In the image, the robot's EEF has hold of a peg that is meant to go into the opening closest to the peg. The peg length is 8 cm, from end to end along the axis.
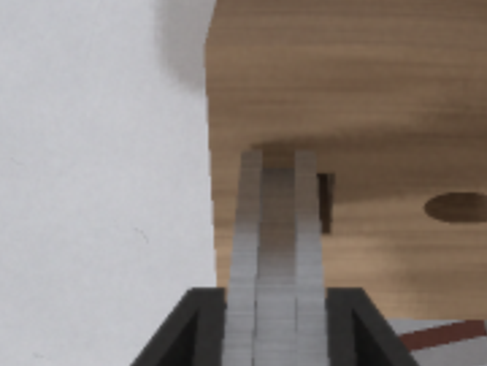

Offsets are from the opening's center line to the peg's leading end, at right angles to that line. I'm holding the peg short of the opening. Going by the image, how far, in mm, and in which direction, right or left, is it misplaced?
3.3 mm, left

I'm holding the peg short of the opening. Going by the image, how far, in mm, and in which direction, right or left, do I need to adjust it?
3.3 mm, right

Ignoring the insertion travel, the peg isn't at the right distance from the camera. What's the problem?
It's too close to the camera.

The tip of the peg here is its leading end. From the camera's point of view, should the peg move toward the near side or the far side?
Toward the far side.
